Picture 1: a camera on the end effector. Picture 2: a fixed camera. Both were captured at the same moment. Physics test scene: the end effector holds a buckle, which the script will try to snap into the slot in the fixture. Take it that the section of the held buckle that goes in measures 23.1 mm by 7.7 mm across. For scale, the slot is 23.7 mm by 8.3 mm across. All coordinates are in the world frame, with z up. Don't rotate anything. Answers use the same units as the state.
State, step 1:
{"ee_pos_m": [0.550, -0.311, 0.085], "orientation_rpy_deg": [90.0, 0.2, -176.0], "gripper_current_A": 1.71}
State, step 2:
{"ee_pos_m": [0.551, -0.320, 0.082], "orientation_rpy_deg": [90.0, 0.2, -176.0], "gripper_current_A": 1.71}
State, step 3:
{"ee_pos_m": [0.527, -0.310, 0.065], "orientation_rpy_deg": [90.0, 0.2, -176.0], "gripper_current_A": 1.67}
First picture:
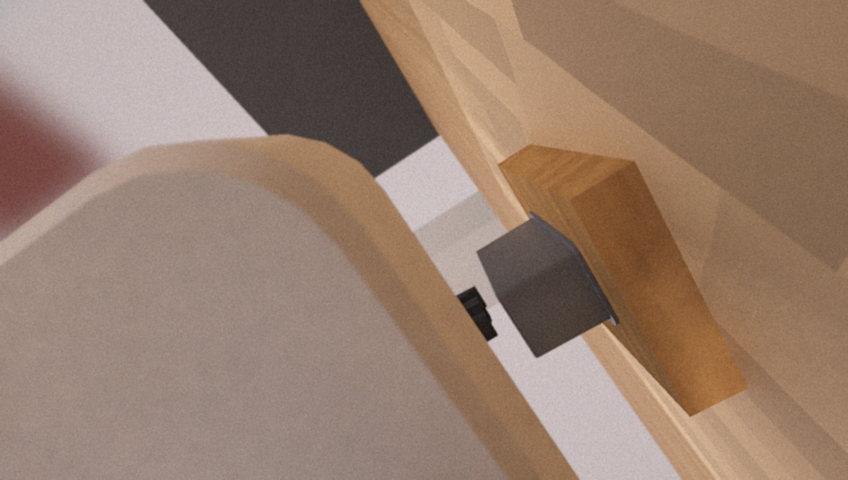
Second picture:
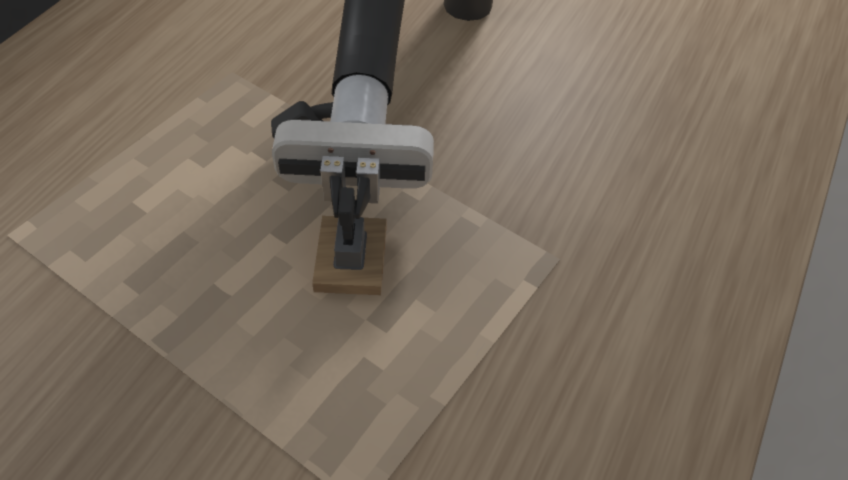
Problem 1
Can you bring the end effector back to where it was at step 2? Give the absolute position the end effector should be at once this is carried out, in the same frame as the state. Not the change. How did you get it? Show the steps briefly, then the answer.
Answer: Now at [0.527, -0.310, 0.065]
Move by [0.024, -0.010, 0.017]
x: 0.527 + 0.024 = 0.551
y: -0.310 - 0.010 = -0.320
z: 0.065 + 0.017 = 0.082
=> [0.551, -0.320, 0.082]
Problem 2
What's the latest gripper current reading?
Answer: 1.67 A
